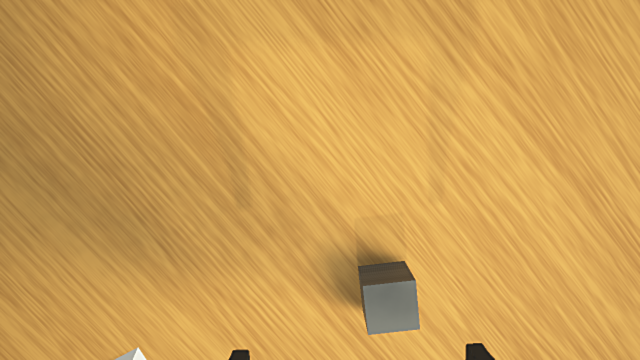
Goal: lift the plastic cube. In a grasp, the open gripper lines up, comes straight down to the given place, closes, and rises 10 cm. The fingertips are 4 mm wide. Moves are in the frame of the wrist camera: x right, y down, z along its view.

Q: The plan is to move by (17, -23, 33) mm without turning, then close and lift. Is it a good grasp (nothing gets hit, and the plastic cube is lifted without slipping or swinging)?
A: Yes

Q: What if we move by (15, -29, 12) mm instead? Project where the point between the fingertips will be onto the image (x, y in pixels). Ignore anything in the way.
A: (392, 266)

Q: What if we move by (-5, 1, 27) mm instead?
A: (339, 329)

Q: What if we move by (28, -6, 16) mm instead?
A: (421, 322)

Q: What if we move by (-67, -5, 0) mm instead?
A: (172, 342)
